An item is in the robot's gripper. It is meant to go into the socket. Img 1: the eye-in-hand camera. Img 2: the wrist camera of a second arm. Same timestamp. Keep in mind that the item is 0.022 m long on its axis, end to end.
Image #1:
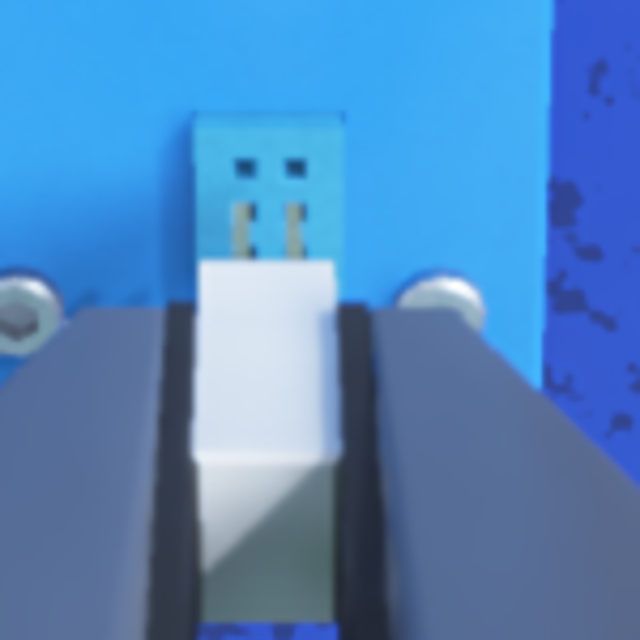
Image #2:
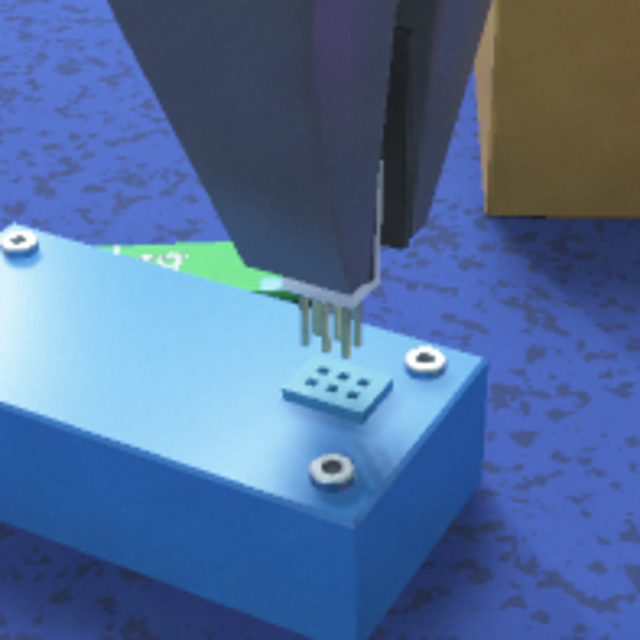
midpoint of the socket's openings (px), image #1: (269, 213)
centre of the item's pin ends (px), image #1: (267, 253)
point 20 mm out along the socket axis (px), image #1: (261, 459)
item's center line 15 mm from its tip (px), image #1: (267, 441)
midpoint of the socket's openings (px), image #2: (337, 382)
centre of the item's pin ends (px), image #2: (331, 345)
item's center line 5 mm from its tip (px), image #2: (331, 305)
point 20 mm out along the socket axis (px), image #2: (334, 221)
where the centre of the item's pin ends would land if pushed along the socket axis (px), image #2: (332, 380)
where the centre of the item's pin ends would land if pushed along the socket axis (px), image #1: (269, 202)
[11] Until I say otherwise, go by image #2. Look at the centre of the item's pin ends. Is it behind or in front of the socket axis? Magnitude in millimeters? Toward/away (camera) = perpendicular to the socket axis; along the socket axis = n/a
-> 0.3 mm behind
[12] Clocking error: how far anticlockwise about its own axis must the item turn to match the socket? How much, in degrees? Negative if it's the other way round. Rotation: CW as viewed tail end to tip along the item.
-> 1
